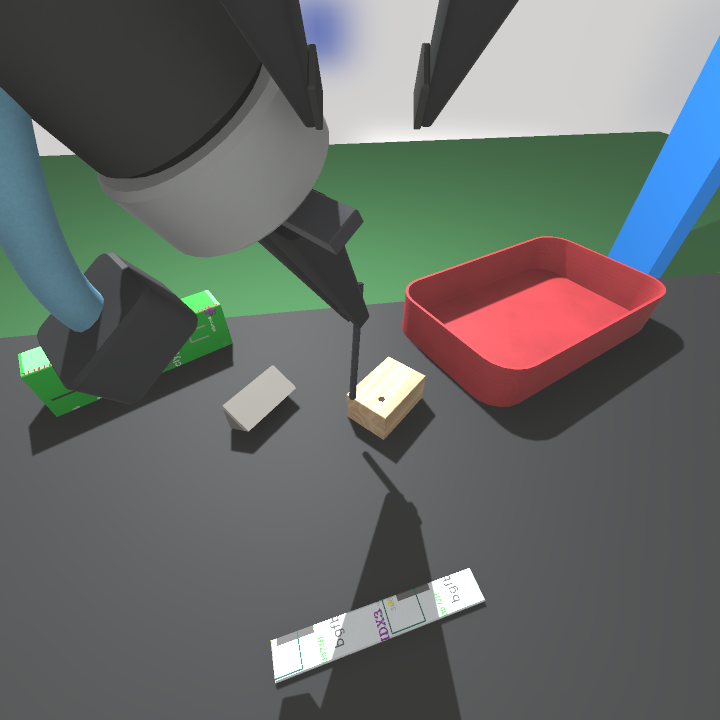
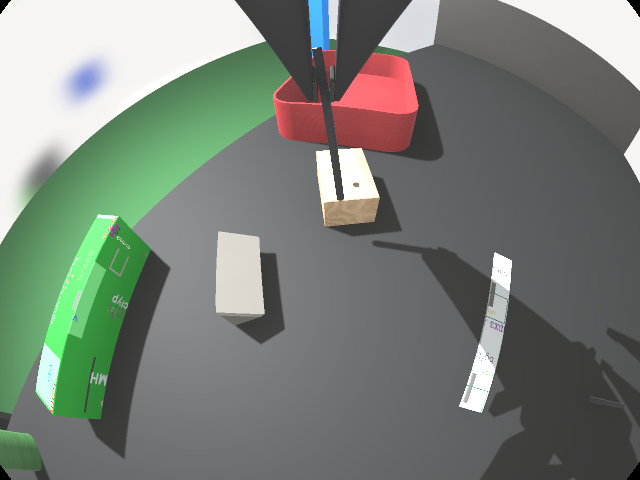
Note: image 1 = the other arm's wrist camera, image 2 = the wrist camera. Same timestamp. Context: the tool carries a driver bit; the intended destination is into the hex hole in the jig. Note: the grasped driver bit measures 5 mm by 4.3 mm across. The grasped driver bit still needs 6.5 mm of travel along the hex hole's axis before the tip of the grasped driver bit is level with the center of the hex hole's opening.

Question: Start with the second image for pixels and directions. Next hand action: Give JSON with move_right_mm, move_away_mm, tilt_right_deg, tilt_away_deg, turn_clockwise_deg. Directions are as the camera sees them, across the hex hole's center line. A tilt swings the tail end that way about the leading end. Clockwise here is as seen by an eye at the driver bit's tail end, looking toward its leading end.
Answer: {"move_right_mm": 9.3, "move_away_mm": 19.7, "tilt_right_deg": 9, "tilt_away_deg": -11, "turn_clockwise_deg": -7}
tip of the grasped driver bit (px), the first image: (352, 398)
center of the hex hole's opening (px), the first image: (381, 399)
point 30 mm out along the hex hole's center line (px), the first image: (383, 370)
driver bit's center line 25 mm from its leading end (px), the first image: (354, 368)
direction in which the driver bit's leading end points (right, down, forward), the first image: [-0.06, 0.87, 0.49]
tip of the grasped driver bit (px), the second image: (340, 198)
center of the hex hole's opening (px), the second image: (356, 184)
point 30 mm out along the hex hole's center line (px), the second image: (360, 148)
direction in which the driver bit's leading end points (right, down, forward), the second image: [0.16, 0.70, 0.69]
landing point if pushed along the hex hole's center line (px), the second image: (340, 206)
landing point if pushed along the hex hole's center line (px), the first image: (352, 404)
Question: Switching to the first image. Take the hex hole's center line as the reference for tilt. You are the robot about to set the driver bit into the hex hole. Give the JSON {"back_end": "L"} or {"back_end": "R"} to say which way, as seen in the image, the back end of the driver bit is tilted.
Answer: {"back_end": "R"}
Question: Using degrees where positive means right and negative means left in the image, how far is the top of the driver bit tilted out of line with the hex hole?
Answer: 3°
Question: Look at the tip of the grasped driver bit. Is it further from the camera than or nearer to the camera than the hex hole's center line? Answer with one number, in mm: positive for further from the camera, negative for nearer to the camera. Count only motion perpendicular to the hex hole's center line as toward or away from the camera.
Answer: -5
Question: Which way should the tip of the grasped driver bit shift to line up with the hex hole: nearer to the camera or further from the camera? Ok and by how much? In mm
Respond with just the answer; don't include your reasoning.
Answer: 5 mm further
